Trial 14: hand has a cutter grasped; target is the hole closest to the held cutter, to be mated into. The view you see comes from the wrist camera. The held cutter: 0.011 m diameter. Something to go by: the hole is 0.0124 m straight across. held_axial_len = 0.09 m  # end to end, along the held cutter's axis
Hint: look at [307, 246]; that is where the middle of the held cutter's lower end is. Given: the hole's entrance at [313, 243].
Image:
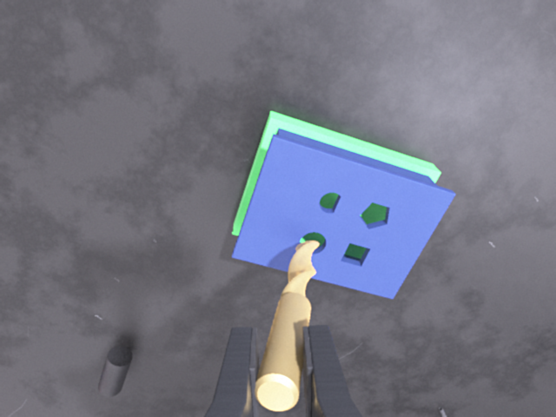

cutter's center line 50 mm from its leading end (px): [294, 305]
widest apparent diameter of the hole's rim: 26 px
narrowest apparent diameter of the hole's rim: 22 px
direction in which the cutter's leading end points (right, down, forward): [0.15, -0.31, 0.94]
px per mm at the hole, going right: 2.1
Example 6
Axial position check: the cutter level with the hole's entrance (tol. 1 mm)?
no
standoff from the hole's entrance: 0.0069 m
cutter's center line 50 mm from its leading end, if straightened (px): [319, 328]
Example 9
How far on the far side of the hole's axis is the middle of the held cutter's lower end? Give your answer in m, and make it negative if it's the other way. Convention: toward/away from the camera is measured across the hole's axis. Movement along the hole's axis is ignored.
-0.0035
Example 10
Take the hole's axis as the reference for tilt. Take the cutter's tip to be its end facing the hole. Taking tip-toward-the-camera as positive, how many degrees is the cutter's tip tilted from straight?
-12 degrees
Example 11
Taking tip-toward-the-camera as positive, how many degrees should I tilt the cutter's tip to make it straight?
12 degrees
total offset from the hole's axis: 0.0045 m
